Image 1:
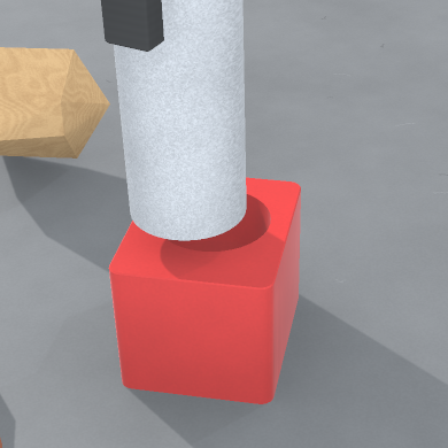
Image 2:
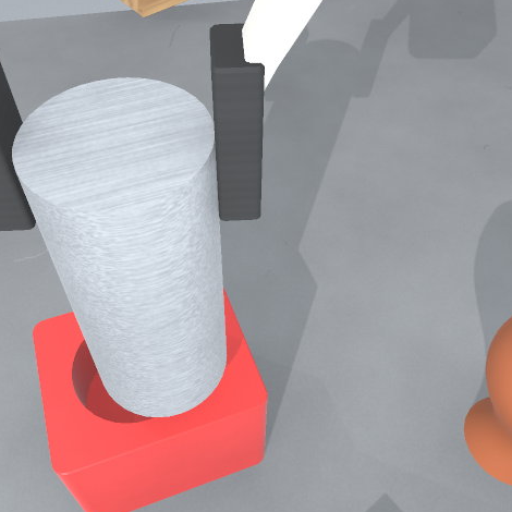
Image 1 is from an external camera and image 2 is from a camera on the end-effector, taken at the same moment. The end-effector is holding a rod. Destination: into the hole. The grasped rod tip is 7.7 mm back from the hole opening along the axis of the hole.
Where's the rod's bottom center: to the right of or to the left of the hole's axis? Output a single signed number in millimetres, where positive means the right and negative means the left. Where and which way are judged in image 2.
7.4

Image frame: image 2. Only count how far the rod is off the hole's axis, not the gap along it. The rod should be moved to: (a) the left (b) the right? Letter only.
a

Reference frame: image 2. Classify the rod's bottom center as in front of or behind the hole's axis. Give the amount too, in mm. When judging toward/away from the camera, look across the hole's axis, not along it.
in front, 4.9 mm

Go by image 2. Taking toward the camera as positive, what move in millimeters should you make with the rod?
-4.9 mm
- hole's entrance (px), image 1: [213, 218]
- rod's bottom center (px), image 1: [188, 207]
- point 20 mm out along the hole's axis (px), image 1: [211, 155]
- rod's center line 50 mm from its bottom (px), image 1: [178, 31]
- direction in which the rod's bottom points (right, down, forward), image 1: [-0.01, 0.80, 0.60]
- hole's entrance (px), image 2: [134, 363]
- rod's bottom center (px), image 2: [163, 356]
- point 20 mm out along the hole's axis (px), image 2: [121, 322]
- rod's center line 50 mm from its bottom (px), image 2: [133, 221]
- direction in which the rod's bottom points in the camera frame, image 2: [0.01, 0.65, 0.76]
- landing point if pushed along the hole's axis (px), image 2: [166, 370]
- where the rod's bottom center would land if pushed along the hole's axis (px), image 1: [189, 231]
